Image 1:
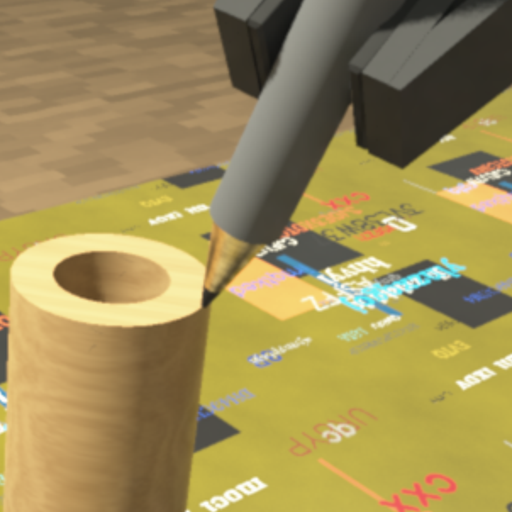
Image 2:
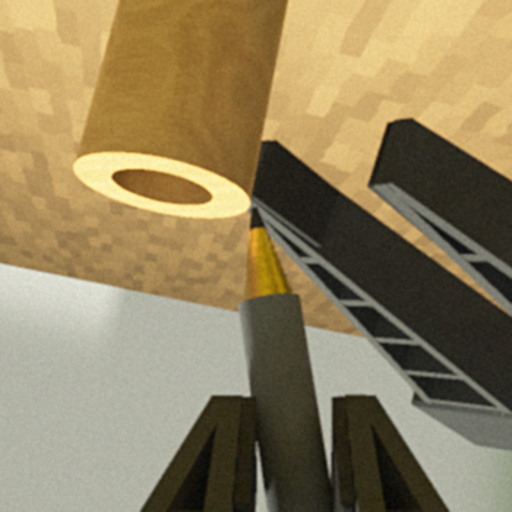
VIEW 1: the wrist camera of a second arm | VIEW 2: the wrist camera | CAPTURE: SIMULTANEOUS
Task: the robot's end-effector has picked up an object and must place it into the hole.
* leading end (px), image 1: (203, 305)
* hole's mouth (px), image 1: (111, 276)
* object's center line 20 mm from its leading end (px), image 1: (261, 187)
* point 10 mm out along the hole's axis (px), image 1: (116, 211)
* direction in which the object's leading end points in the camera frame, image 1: [-0.25, 0.74, 0.63]
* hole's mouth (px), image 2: (162, 187)
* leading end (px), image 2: (254, 207)
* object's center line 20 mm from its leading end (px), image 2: (273, 334)
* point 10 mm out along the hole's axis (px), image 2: (148, 247)
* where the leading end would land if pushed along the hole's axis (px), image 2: (255, 201)
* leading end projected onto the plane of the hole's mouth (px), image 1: (203, 313)

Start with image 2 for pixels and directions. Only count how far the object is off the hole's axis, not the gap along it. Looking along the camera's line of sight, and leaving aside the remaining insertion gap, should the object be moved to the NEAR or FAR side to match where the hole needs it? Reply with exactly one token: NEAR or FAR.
FAR

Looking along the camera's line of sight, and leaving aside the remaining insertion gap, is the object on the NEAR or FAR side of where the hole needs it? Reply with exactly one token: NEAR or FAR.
NEAR

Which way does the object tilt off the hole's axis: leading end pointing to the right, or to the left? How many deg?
left, 19°

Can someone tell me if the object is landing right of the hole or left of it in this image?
It's landing right of it.

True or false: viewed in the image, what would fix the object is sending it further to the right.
False

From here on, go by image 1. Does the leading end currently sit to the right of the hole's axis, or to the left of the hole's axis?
right

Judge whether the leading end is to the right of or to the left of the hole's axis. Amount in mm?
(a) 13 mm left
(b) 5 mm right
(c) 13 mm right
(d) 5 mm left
c
